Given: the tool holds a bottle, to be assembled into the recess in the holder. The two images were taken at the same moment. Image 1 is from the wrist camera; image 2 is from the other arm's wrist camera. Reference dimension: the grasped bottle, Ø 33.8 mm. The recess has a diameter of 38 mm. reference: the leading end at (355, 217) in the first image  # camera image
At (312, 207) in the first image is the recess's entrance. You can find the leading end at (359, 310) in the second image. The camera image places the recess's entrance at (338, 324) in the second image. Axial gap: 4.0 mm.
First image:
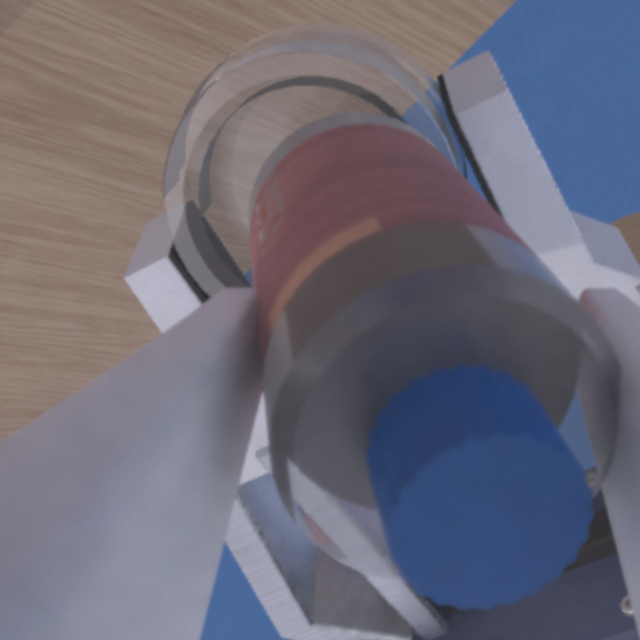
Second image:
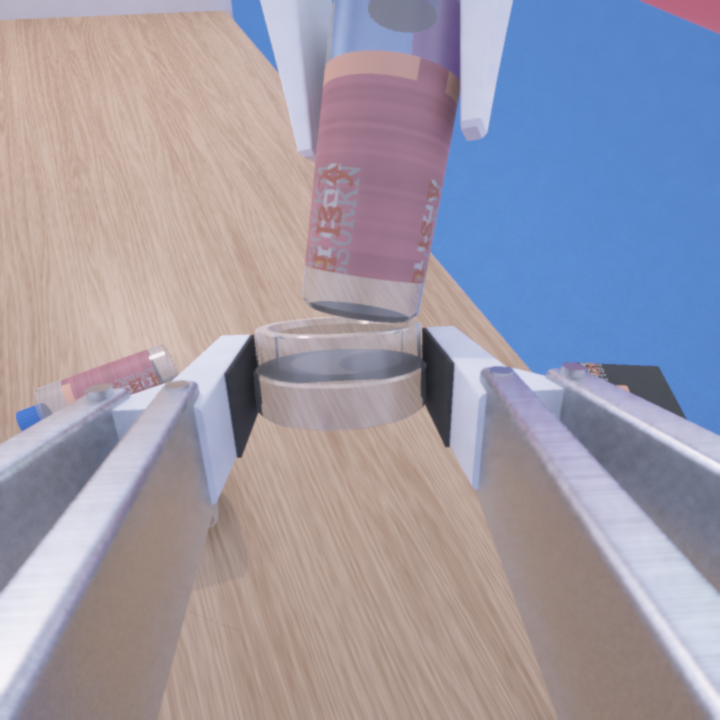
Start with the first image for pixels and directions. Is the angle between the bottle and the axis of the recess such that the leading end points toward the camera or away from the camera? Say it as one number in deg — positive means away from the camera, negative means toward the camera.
4
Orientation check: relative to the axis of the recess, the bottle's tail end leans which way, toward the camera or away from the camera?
Toward
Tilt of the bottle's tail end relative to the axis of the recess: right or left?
Right
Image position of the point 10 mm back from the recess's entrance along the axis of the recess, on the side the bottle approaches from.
(305, 226)
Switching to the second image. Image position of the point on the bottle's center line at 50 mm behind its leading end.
(387, 116)
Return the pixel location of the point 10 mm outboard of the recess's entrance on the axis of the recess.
(336, 290)
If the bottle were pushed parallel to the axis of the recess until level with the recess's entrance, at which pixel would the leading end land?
(359, 324)
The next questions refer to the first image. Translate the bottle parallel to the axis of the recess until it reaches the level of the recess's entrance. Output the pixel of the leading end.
(356, 209)
